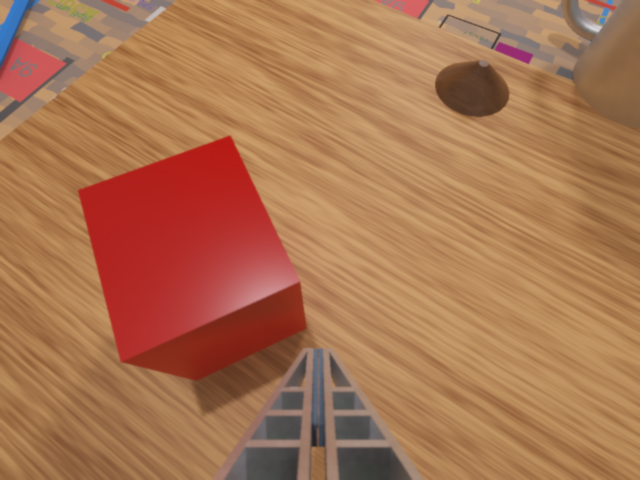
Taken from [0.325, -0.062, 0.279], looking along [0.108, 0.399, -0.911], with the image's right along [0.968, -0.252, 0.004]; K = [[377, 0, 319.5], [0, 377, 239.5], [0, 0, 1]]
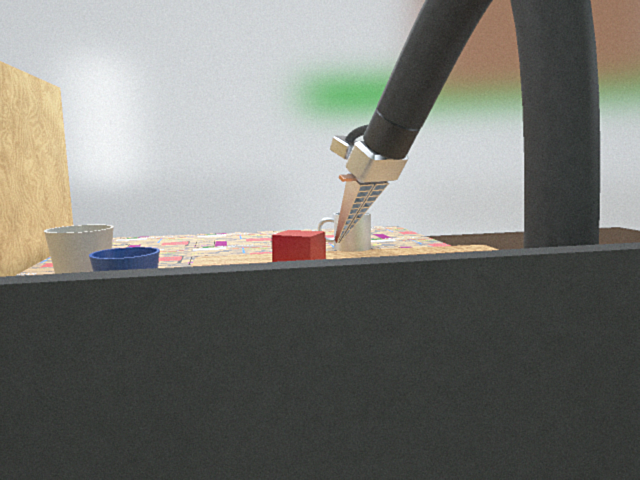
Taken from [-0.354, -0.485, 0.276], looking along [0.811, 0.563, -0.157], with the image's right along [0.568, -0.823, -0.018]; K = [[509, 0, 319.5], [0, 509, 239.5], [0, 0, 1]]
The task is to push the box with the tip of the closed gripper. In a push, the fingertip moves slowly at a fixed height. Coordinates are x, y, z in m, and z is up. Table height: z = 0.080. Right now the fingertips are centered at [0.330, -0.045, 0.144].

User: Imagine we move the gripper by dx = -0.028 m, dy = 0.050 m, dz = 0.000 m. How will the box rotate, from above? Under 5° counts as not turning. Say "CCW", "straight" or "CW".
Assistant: CCW
